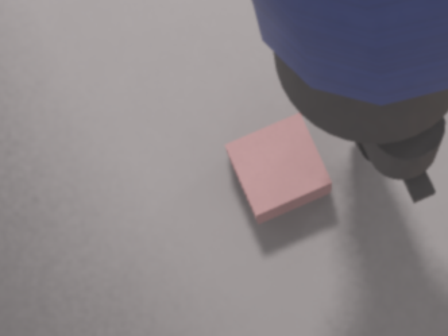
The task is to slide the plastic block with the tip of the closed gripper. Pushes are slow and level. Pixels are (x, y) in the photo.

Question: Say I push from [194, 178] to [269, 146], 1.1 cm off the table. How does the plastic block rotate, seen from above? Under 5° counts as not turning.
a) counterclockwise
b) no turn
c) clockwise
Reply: c
